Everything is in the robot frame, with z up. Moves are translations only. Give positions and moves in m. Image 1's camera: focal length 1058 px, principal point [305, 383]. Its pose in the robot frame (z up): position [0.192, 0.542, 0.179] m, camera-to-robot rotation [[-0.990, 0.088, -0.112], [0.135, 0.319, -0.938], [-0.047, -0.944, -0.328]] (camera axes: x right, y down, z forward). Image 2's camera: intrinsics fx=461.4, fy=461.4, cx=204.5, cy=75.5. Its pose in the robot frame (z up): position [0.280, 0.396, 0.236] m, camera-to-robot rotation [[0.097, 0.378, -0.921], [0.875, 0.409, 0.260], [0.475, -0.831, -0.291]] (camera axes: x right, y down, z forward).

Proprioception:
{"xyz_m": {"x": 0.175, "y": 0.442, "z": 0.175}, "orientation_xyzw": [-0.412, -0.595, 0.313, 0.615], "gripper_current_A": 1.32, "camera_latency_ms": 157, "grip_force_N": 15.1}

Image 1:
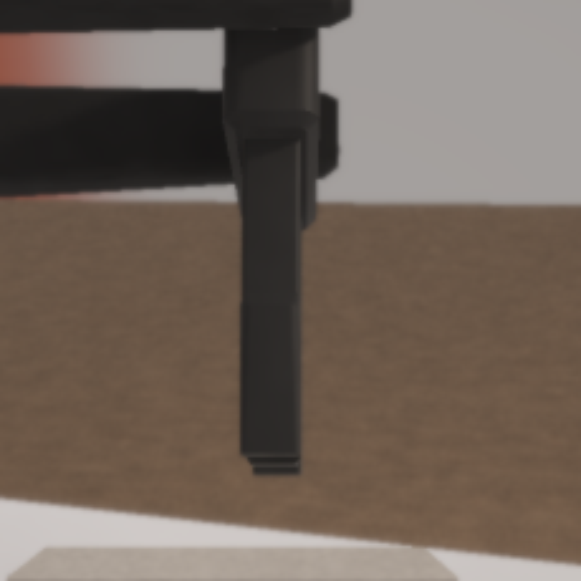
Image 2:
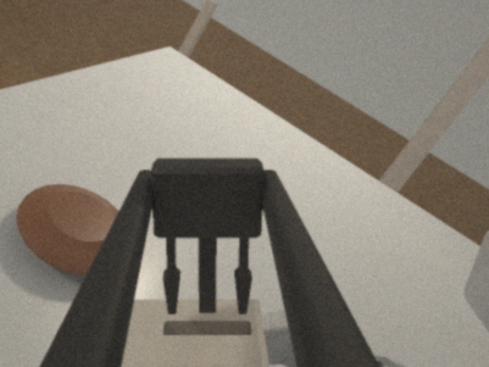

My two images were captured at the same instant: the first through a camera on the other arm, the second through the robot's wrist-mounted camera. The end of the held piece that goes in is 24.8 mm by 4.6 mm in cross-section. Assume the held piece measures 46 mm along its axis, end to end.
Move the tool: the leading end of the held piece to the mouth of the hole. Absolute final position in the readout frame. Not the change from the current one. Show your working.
Now at {"x": 0.175, "y": 0.442, "z": 0.175}
Move by {"x": 0.001, "y": 0.003, "z": -0.006}
x: 0.175 + 0.001 = 0.176
y: 0.442 + 0.003 = 0.445
z: 0.175 - 0.006 = 0.169
Final answer: {"x": 0.176, "y": 0.445, "z": 0.169}
